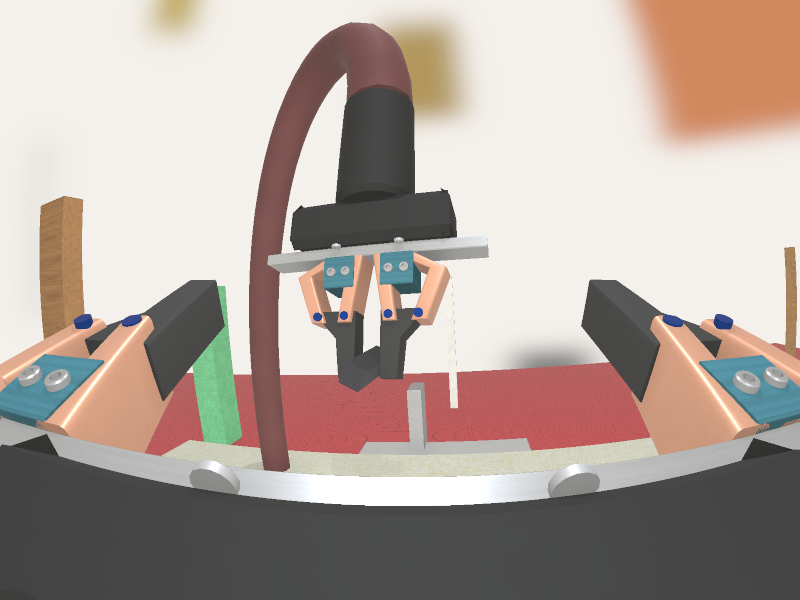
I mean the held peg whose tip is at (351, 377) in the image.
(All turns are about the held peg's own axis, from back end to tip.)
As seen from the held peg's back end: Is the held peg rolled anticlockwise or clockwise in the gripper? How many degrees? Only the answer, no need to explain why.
Anticlockwise, 26 degrees
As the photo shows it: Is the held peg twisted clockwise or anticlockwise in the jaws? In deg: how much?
Clockwise, 26 degrees
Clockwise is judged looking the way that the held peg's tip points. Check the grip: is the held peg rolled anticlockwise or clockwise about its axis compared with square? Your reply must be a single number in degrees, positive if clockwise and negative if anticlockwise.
-26
